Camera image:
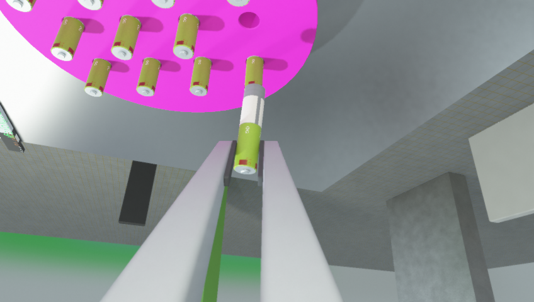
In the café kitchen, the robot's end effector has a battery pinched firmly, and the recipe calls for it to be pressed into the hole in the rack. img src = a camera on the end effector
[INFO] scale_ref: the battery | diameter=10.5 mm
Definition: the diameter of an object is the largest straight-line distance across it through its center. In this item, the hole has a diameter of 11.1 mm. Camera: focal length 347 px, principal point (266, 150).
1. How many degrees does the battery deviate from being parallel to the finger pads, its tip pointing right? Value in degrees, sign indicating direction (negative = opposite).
+5

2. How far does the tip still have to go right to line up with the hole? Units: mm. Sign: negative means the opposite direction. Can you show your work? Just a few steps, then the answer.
Tip at (255, 89), hole at (249, 20)
Gap along the axis ≈ 38.4 mm
Pushed straight in, it lands at (258, 32)
Its miss has a component of 10.4 px right
Scale that way ≈ 1.85 px/mm
Offset = 10.4 / 1.85 = 5.6 mm
So: -5.6

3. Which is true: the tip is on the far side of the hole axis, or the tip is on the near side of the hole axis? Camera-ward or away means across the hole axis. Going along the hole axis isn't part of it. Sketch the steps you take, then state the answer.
Tip at (255, 89), hole at (249, 20)
Gap along the axis ≈ 38.4 mm
Pushed straight in, it lands at (258, 32)
Its miss has a component of 10.9 px to the far side
Scale that way ≈ 1.42 px/mm
Offset = 10.9 / 1.42 = 7.7 mm
So: far side

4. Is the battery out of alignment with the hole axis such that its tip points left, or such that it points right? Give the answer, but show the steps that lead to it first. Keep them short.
Tip at (255, 89)
30 mm back along its center line: (248, 142)
If it were straight, that would be at (251, 141)
The difference has a component of 3.0 px left
At about 2.16 px/mm, that's 3.0 / 2.16 = 1.4 mm
Its back end leans asin(1.4 / 30) = 3° that way, so its tip points right
So: right

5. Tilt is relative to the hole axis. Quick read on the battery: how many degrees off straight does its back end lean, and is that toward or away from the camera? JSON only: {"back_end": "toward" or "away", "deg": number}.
{"back_end": "away", "deg": 2}

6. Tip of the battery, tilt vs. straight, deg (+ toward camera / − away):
2°

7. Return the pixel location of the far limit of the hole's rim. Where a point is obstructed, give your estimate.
(248, 28)

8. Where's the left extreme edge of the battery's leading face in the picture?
(245, 87)

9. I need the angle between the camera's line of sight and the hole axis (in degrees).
43
